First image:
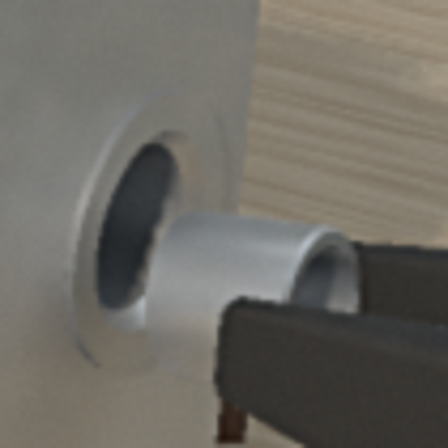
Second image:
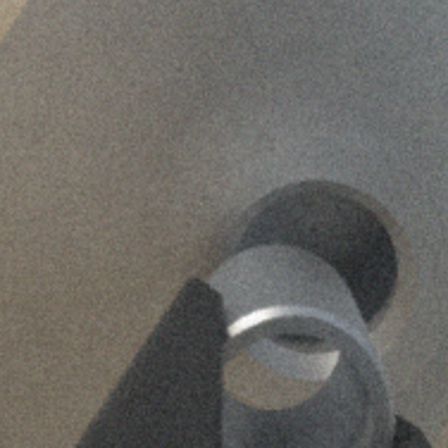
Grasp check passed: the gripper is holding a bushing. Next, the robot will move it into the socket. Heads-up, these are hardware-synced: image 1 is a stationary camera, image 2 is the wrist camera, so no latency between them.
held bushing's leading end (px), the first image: (189,294)
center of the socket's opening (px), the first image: (151,231)
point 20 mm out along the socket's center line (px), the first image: (304,276)
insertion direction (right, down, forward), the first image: [-0.88, -0.28, 0.38]
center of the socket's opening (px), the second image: (317,280)
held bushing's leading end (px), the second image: (274,336)
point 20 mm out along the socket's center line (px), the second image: (327,388)
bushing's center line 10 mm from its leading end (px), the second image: (282,381)
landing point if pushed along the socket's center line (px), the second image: (274,301)
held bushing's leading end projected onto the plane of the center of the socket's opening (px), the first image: (135,278)
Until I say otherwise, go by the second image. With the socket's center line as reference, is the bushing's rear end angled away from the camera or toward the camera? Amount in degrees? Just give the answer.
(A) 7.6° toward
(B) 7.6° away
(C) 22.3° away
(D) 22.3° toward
A
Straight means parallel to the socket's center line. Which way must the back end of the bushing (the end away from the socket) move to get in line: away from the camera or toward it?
Away from the camera
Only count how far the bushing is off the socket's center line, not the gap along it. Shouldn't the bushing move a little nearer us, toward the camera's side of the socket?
Yes
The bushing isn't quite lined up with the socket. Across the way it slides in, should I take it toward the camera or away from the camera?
toward
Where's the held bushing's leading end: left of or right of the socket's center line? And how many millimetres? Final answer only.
5 mm left
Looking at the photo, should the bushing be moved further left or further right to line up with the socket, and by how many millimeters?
Further right, 5 mm
